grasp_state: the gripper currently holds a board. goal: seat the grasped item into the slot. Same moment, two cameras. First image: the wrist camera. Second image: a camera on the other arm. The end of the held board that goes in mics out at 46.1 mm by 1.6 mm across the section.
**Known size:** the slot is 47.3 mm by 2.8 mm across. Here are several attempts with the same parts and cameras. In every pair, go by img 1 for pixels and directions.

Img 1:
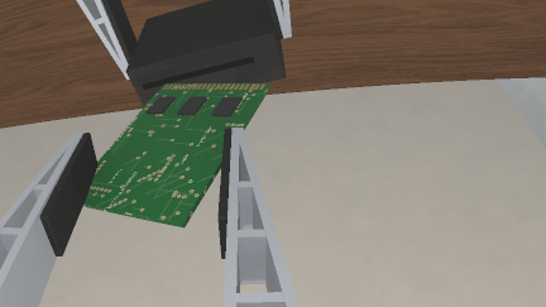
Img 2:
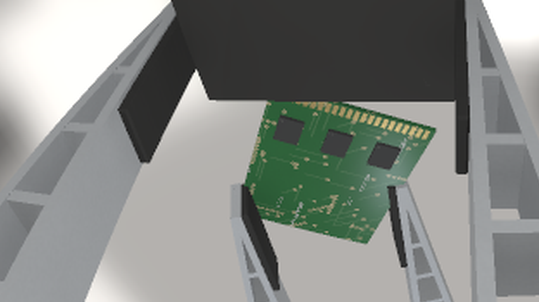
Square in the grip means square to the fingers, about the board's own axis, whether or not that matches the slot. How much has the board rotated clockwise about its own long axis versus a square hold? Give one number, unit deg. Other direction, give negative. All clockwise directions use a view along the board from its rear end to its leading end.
-15
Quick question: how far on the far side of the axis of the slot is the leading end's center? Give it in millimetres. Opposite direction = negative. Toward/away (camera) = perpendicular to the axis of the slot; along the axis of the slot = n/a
-3.6
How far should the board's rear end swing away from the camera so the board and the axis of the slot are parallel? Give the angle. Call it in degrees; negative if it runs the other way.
-7
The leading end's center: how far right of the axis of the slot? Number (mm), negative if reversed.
7.3

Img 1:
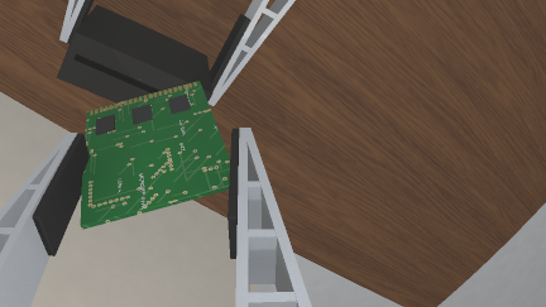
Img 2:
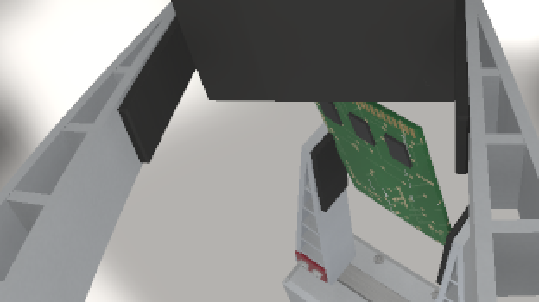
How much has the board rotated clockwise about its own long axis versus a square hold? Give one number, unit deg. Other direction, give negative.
-7
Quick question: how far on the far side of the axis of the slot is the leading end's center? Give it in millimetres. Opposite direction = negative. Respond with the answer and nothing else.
2.7
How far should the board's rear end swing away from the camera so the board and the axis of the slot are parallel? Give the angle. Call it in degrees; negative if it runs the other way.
-2
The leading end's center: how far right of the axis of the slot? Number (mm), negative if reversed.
7.6

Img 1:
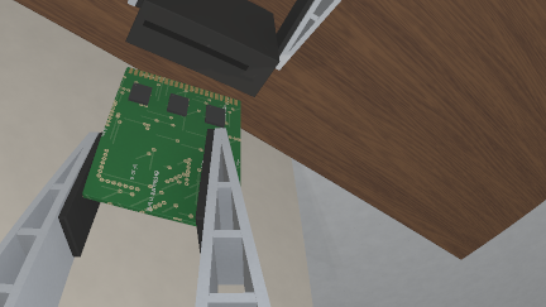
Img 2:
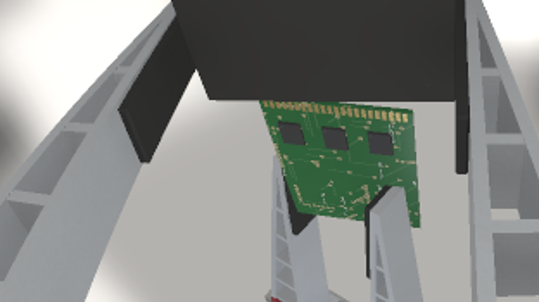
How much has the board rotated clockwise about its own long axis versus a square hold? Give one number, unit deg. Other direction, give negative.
23
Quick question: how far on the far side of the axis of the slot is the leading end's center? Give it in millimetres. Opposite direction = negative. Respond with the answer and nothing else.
7.2
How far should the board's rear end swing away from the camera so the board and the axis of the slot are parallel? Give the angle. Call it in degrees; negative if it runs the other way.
0
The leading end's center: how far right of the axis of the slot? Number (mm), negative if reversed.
-2.1
